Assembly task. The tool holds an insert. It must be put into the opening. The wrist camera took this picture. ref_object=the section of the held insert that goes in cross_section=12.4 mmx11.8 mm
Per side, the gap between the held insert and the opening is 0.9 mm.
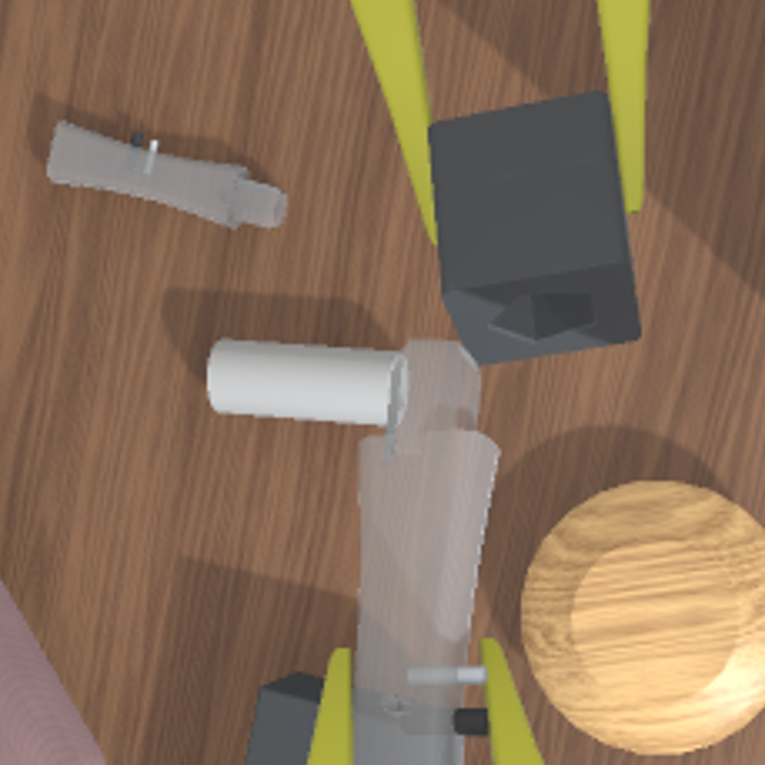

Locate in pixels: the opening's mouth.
x=546, y=318
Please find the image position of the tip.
x=436, y=353
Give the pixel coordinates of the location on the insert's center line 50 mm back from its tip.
x=406, y=716
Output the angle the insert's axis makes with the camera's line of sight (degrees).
65°
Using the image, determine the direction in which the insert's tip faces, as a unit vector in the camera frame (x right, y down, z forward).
[0.07, -0.97, 0.25]
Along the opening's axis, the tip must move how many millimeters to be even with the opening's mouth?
3 mm
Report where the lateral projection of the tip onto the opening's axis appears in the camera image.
x=548, y=336
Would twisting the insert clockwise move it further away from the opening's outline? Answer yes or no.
No
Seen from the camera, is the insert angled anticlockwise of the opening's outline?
Yes
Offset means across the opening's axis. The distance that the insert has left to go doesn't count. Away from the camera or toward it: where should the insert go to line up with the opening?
Toward it
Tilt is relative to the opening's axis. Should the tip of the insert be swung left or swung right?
It should be swung left.
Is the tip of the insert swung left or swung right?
It's swung right.
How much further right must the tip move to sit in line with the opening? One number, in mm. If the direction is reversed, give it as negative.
15
